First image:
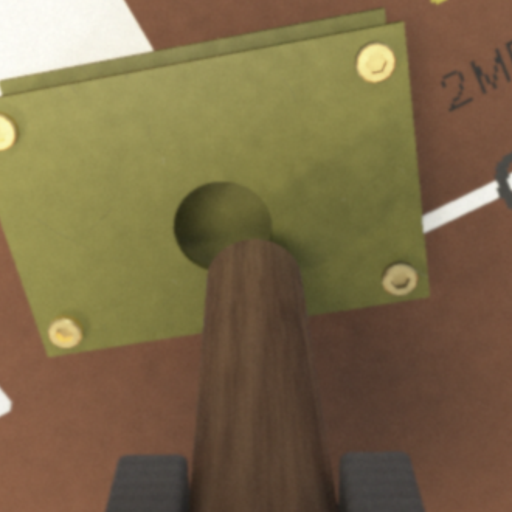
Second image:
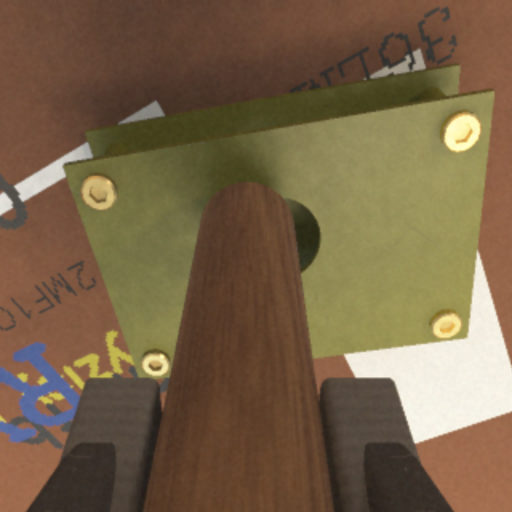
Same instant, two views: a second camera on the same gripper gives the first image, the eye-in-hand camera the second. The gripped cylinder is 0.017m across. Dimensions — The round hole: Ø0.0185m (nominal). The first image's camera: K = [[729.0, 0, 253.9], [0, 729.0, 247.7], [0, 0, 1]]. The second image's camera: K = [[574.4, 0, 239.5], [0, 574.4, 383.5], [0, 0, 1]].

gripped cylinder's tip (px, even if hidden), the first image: (254, 277)
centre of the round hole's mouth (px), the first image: (222, 228)
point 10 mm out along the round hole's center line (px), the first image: (220, 250)
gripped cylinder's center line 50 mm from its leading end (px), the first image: (261, 482)
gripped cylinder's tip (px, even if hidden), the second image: (247, 225)
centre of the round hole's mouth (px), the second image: (274, 241)
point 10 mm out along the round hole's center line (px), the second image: (277, 265)
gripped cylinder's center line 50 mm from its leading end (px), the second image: (242, 395)
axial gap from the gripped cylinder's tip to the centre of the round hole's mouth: 7 mm
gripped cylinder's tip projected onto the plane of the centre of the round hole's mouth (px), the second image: (246, 209)
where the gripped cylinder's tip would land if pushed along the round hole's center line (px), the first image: (254, 260)

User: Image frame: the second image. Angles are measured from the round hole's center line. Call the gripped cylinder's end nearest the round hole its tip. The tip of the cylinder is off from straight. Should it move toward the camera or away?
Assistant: toward

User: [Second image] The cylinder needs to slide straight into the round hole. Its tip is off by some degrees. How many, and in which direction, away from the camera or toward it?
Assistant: 3 degrees, away from the camera.

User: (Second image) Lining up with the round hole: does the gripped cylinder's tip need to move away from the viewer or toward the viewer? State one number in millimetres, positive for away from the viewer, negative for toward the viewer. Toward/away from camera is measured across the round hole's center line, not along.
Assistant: 7

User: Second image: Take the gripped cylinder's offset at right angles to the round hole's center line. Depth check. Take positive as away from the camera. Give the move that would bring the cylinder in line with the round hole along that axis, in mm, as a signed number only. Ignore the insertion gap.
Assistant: +7

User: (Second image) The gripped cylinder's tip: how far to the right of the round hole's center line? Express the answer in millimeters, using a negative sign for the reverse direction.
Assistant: -5

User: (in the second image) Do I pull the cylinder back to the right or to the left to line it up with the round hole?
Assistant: right

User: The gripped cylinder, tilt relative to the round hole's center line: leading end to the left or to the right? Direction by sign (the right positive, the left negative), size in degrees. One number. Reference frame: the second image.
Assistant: 1
